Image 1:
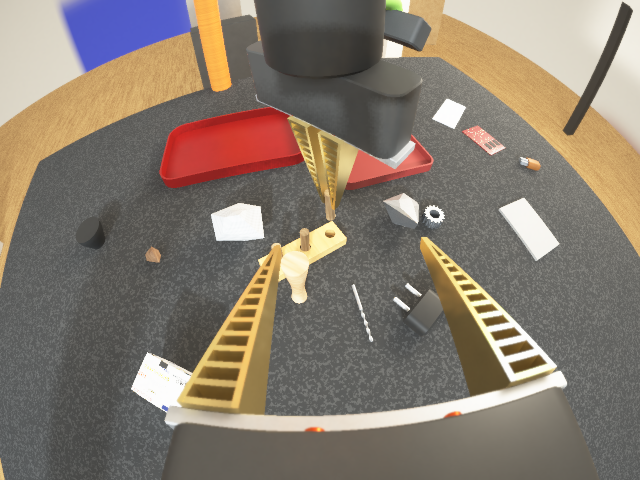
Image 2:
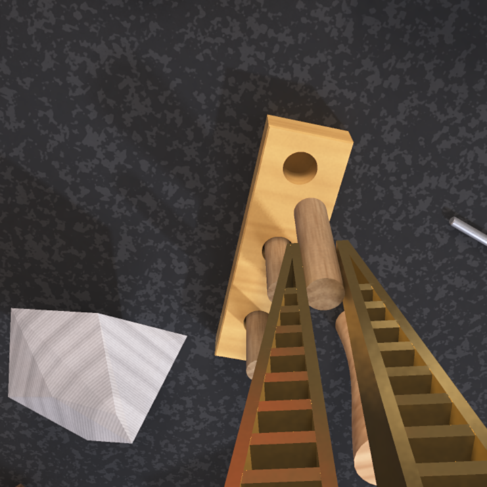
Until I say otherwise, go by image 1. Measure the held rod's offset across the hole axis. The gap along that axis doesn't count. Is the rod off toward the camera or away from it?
toward

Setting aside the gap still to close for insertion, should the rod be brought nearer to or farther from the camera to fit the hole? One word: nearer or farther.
farther

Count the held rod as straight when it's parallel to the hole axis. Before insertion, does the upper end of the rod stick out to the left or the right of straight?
left

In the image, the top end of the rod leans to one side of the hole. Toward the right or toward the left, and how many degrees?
Toward the left, 3.2°

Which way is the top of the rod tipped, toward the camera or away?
toward

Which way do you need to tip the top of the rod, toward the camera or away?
away
